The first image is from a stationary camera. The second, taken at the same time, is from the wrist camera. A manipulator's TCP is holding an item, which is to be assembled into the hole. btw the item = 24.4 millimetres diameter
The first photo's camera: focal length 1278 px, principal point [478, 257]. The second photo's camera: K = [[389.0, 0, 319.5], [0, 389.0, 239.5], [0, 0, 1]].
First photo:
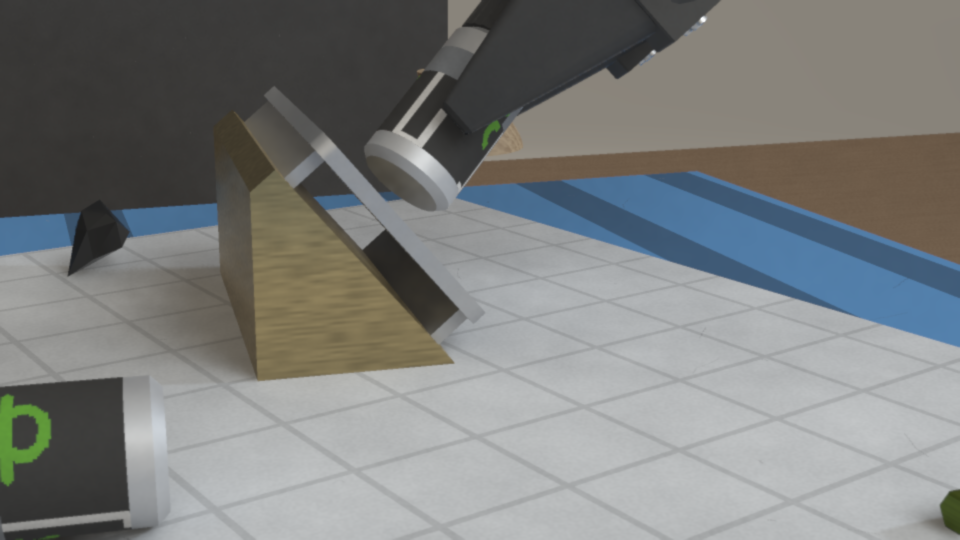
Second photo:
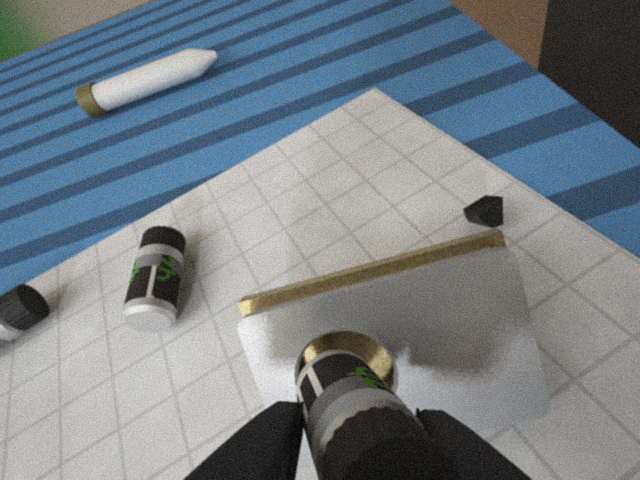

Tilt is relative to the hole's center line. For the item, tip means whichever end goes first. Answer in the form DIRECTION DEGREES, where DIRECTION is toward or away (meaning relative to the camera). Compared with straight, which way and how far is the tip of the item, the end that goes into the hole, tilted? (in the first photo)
toward 14.4

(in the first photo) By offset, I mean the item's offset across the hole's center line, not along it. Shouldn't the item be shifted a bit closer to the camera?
No

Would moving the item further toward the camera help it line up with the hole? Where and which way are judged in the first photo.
No

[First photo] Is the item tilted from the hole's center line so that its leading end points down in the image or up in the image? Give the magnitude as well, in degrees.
Down, 10.1 deg

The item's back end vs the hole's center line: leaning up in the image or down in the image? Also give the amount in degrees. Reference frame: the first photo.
Up, 10.1 deg
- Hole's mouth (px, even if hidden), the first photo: [382, 201]
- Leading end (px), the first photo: [401, 184]
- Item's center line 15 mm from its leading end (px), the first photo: [437, 136]
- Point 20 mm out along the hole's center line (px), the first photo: [444, 145]
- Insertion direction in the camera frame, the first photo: [-0.74, 0.67, -0.04]
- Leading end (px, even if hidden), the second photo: [334, 387]
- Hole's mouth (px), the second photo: [345, 378]
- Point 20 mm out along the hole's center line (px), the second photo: [345, 417]
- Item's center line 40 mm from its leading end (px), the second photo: [375, 460]
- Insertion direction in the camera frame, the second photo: [0.07, -0.18, 0.98]
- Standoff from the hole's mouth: 5.9 mm
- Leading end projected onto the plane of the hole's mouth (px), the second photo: [335, 377]
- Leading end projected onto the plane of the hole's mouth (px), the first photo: [382, 200]
